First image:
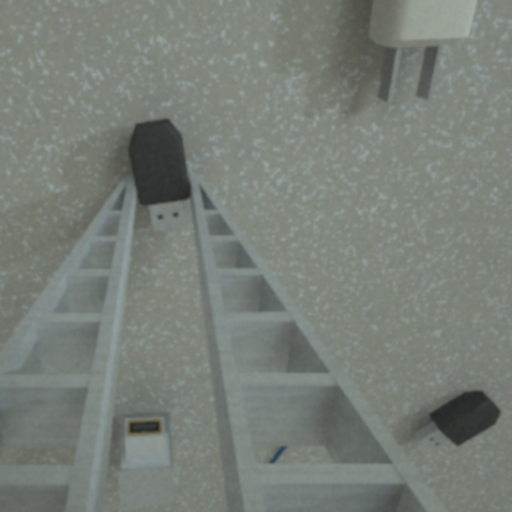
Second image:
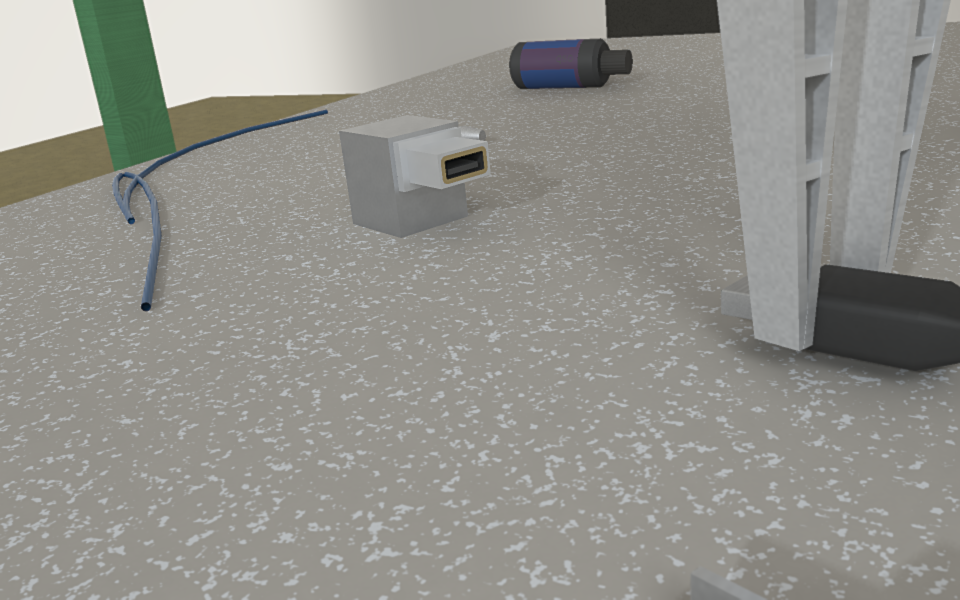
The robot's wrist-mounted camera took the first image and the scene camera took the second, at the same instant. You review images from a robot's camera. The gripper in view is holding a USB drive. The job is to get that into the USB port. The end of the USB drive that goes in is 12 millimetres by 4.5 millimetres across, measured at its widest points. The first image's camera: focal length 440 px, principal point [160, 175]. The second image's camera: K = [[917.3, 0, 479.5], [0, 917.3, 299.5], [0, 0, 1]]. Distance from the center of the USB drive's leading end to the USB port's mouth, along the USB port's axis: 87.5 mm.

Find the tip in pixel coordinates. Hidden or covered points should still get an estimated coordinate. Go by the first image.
[170, 226]
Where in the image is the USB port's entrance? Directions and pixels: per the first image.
[144, 427]
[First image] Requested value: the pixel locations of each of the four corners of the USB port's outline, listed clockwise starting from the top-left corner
[129, 422], [159, 420], [159, 431], [129, 433]
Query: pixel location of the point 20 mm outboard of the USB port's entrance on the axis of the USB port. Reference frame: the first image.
[143, 391]
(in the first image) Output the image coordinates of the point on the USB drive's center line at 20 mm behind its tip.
[161, 175]
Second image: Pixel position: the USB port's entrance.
[464, 164]
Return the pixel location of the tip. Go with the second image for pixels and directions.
[736, 292]
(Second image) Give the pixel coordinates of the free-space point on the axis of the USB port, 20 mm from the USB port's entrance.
[519, 174]
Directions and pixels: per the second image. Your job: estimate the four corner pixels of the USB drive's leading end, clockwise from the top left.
[720, 289], [752, 271], [751, 295], [720, 314]
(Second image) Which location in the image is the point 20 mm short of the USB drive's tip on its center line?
[852, 311]
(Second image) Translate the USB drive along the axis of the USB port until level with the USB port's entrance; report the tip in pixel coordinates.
[433, 216]
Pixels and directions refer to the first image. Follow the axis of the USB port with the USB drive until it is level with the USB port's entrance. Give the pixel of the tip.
[170, 403]
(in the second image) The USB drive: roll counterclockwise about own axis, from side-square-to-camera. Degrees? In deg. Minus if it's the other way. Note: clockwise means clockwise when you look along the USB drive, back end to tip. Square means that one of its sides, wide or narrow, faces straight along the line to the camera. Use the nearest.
+20.3
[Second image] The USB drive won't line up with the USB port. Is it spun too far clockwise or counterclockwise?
It's spun 3.0° too far clockwise.
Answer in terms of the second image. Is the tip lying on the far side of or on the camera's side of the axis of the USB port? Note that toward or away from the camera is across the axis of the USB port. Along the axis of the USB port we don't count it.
Camera's side
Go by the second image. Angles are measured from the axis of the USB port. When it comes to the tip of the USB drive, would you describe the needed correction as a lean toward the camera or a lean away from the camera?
Away
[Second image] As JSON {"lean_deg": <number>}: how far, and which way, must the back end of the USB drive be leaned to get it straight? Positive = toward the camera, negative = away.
{"lean_deg": 7.9}
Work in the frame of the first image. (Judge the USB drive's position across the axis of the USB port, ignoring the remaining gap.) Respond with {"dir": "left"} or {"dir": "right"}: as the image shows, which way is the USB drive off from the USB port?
{"dir": "right"}
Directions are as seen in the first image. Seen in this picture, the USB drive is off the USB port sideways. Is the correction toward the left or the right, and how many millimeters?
Toward the left, 11 mm
